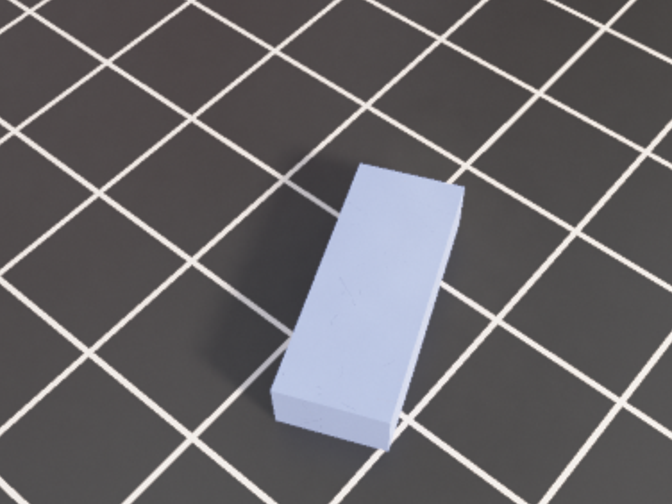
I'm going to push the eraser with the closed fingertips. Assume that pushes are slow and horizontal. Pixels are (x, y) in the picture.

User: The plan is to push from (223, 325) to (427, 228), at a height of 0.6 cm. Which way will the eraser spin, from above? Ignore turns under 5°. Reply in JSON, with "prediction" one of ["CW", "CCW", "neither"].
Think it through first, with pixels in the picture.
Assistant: In the picture, it goes mostly right.
The center of mass is at (373, 299).
The push's line passes above the center of mass.
Pushing right, above the center of mass, turns it clockwise.
Answer: {"prediction": "CW"}
